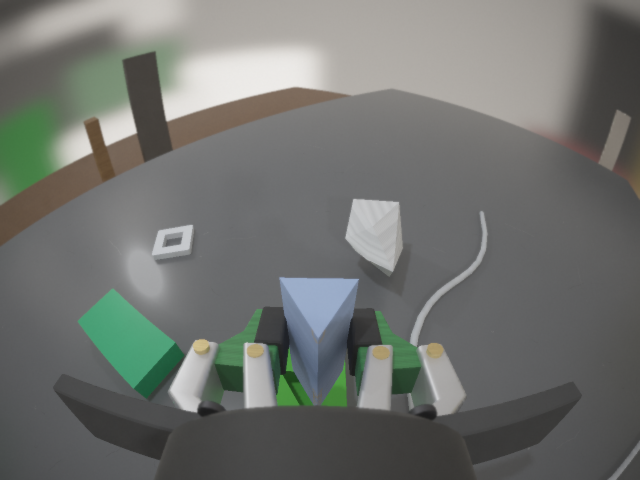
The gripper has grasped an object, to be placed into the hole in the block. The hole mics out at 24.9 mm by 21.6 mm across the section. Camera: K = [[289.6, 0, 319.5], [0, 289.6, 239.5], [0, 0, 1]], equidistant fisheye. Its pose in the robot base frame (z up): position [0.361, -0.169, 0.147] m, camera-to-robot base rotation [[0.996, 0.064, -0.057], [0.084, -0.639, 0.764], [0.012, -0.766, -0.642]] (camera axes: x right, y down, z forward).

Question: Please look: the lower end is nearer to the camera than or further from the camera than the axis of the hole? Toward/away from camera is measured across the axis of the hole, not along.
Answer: Nearer

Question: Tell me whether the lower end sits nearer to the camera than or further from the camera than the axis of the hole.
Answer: Nearer

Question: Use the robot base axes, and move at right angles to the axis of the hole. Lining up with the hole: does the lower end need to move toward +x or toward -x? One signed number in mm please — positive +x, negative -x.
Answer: -6.1

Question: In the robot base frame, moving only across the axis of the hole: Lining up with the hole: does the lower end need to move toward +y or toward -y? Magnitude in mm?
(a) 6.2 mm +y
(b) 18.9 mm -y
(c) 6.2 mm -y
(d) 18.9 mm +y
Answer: a

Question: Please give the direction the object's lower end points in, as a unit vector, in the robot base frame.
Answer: [0.00, 0.00, -1.00]

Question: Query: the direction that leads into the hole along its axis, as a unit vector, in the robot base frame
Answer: [0.00, 0.00, -1.00]

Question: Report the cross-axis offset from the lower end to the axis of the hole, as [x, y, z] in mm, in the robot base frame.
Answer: [-6.1, 6.2, 0.0]

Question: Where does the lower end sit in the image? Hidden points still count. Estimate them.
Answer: [317, 383]

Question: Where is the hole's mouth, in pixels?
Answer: [305, 385]

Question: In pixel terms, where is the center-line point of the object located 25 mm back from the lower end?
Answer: [317, 355]

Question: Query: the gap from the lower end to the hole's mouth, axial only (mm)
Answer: 19.7

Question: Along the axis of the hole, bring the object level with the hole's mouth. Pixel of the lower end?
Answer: [317, 398]

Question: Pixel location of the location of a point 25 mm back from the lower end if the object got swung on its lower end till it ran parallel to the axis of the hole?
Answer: [317, 355]

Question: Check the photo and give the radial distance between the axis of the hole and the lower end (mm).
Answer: 8.7
